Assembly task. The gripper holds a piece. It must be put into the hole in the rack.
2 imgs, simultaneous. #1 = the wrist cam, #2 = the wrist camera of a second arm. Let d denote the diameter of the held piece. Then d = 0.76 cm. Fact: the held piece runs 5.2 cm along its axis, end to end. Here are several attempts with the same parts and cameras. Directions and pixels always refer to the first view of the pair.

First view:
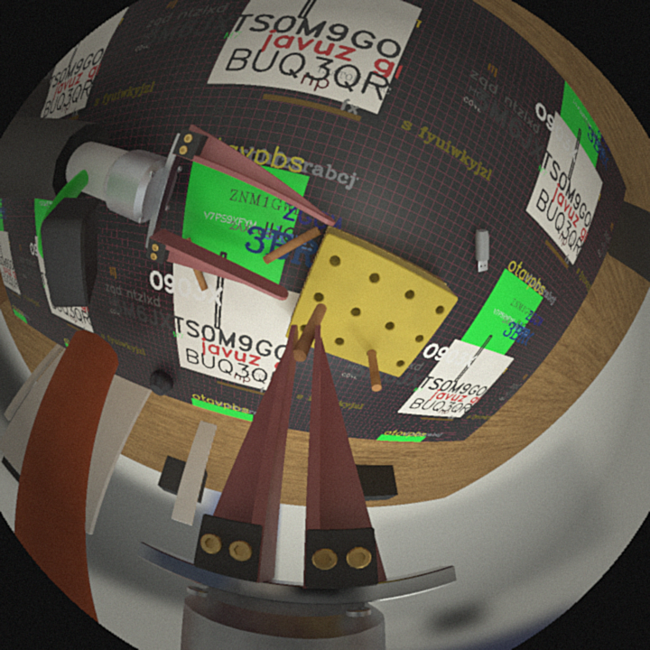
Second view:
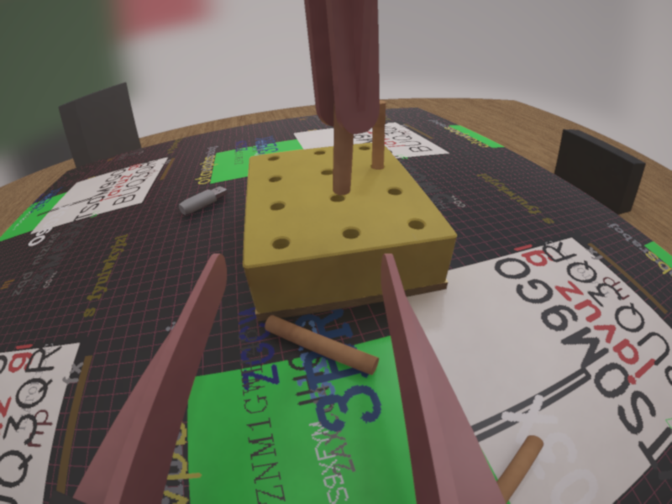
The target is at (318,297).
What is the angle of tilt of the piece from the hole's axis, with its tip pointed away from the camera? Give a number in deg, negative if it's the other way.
0
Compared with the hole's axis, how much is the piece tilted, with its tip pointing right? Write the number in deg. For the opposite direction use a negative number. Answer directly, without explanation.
8
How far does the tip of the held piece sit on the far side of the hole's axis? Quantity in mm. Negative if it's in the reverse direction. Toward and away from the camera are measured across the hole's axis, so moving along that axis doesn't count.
-3
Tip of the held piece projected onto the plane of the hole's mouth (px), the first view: (323,295)
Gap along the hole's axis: 21 mm

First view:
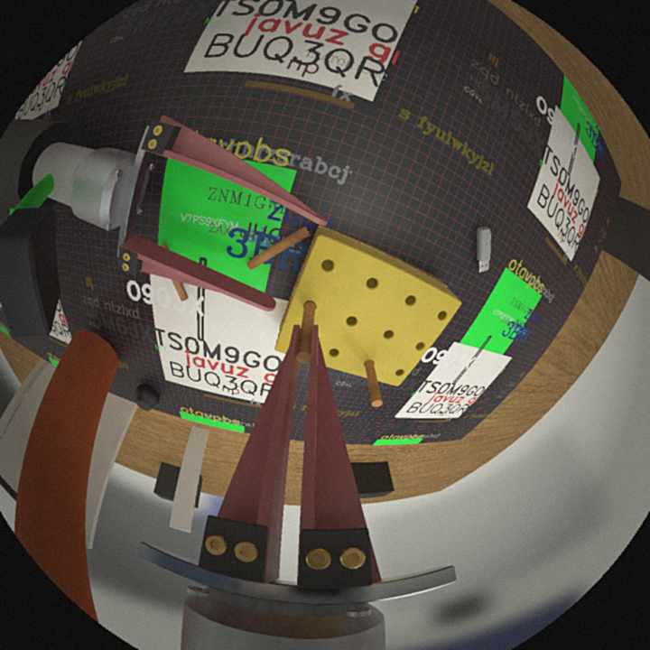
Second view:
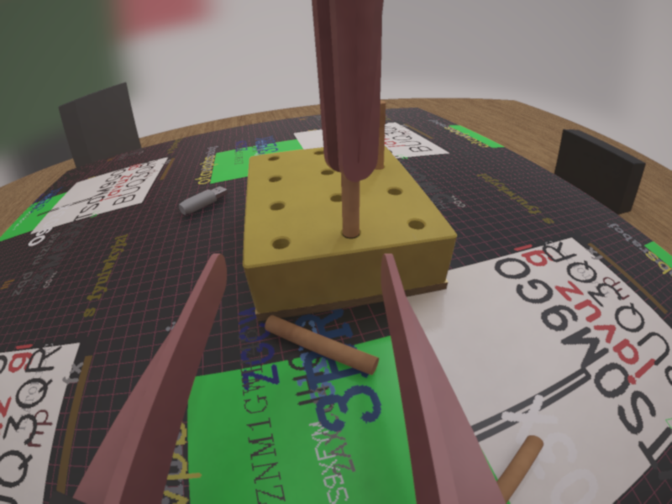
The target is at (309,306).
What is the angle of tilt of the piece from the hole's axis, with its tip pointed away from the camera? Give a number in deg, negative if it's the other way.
0
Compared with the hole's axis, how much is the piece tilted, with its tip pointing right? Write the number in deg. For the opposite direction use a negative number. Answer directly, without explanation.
0
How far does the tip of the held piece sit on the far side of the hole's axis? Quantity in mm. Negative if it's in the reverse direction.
0
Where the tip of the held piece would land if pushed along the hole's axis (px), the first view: (309,306)
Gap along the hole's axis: 0 mm

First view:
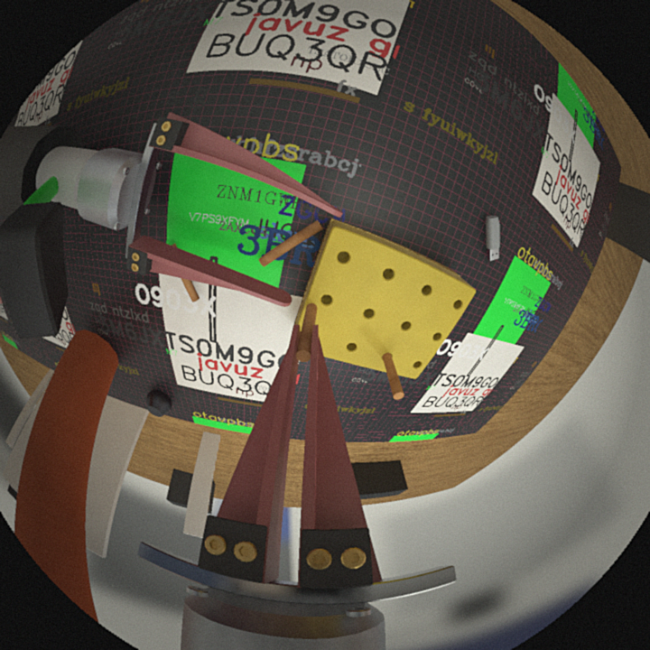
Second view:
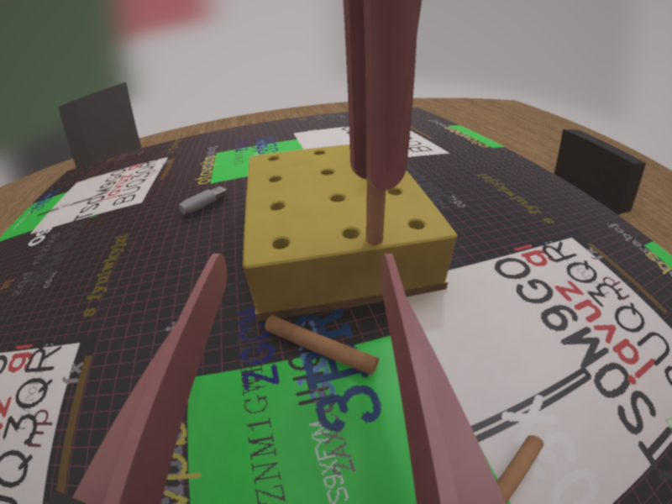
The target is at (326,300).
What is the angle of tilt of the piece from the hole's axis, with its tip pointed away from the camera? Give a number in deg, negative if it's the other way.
2
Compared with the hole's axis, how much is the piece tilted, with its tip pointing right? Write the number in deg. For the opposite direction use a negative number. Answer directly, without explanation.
2
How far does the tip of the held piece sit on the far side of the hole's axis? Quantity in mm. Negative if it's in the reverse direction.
6
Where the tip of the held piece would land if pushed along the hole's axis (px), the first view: (311,307)
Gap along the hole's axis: 0 mm

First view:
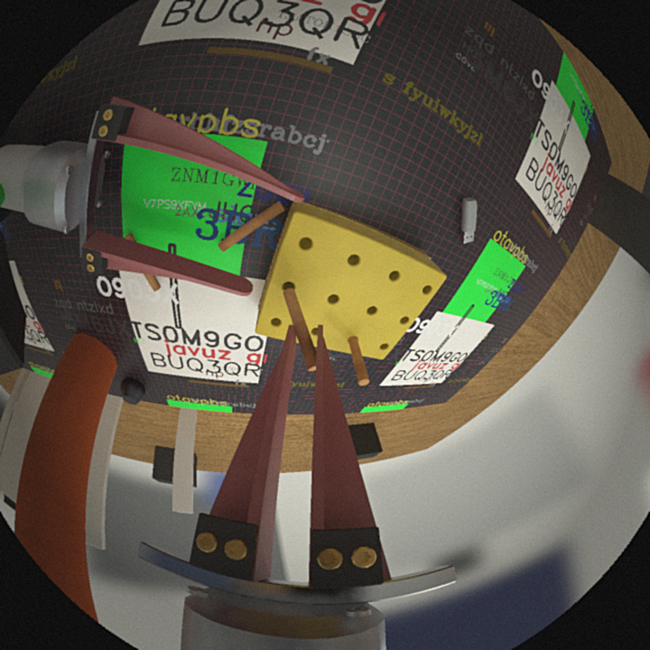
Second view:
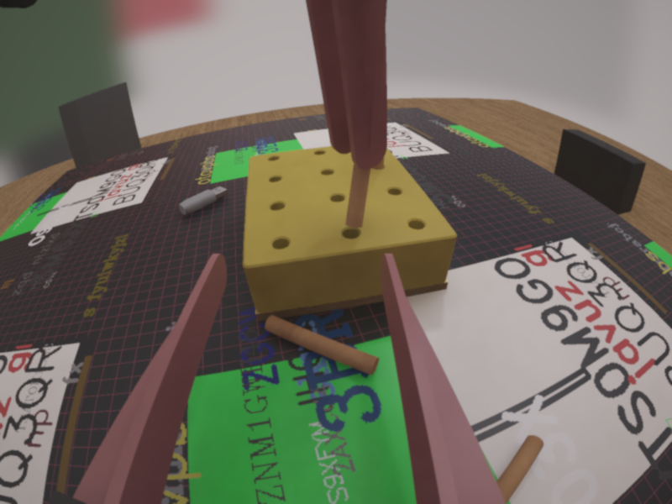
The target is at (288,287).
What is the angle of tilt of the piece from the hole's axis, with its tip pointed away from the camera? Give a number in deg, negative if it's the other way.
-19
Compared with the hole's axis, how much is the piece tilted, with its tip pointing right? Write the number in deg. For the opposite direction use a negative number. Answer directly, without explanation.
-16
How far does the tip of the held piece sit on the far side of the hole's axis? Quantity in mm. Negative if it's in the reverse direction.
2
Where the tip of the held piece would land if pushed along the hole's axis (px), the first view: (289,289)
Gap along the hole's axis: 3 mm

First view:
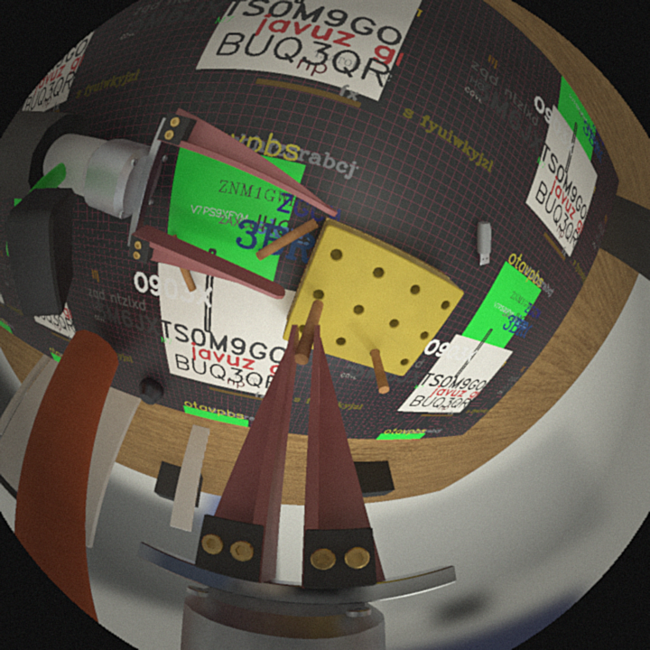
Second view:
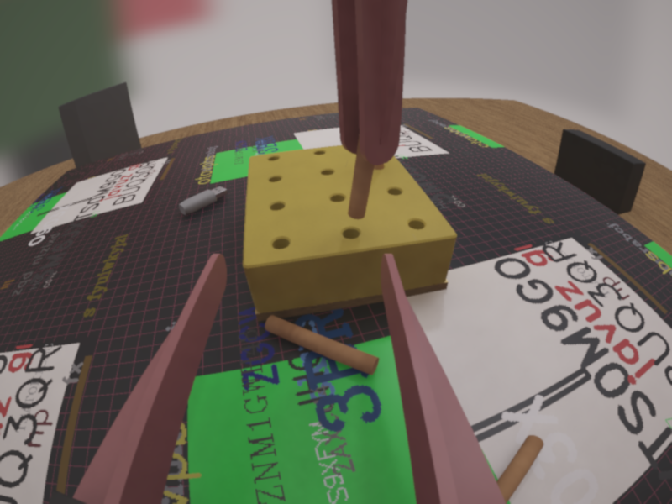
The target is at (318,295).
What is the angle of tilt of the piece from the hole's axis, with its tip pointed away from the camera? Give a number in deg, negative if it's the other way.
-4
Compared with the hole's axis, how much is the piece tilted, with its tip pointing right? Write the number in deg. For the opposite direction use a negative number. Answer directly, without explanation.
8
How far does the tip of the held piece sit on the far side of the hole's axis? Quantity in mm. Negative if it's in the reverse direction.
3
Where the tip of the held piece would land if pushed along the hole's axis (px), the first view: (318,298)
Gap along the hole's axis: 9 mm

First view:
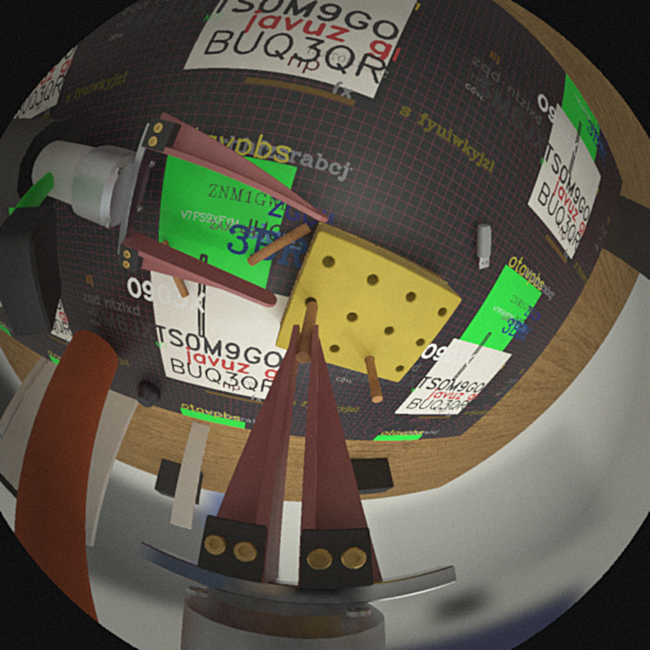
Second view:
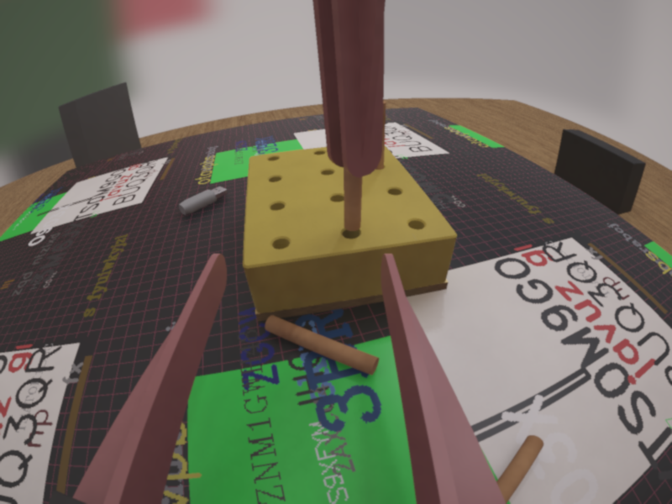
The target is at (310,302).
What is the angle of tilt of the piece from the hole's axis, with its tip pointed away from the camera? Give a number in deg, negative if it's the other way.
0
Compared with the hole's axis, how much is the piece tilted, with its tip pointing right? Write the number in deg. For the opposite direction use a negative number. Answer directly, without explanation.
3
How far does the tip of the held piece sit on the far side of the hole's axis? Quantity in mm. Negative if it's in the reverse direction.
2
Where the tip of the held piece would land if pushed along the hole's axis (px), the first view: (312,305)
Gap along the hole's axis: 2 mm
